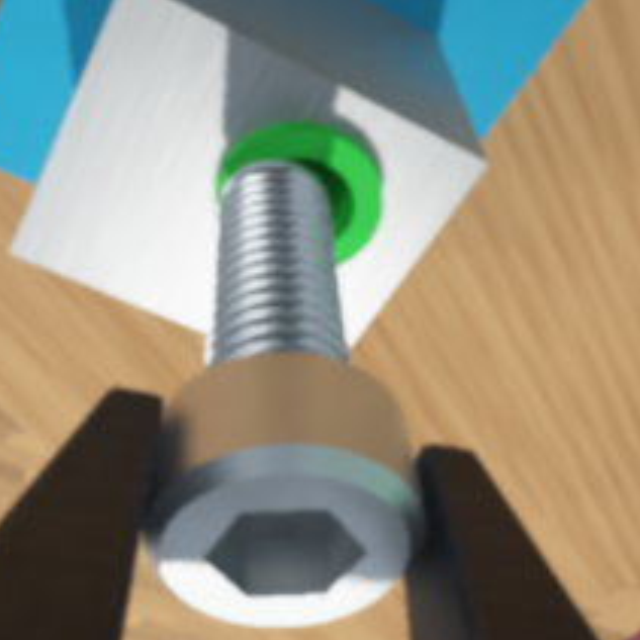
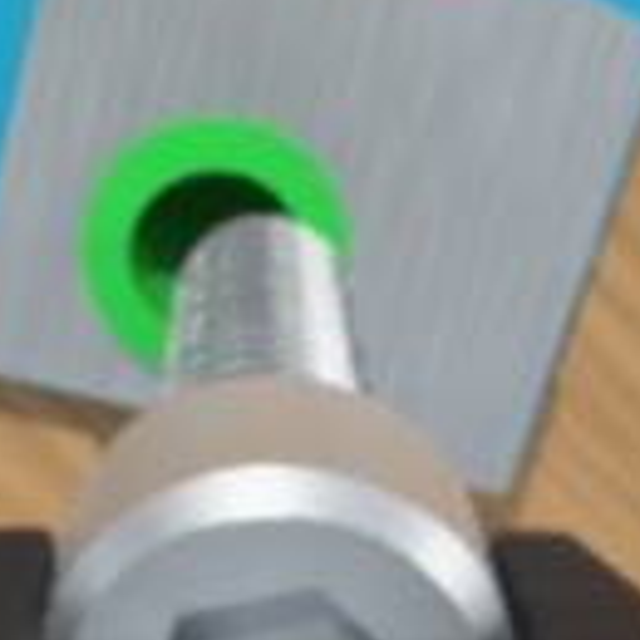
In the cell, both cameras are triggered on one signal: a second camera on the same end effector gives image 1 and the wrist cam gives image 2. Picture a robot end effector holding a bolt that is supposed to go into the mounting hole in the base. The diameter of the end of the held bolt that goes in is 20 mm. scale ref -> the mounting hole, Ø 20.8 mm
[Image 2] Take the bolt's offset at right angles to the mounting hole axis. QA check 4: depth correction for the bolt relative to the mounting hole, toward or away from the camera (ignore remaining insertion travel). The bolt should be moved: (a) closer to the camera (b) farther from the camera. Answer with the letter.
a

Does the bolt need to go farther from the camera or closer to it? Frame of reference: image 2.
Closer to the camera, by 3.2 mm.

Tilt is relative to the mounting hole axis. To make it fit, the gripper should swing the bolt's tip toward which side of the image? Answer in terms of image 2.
Left

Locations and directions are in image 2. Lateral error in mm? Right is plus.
5.0 mm

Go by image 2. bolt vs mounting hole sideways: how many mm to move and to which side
5.0 mm, left
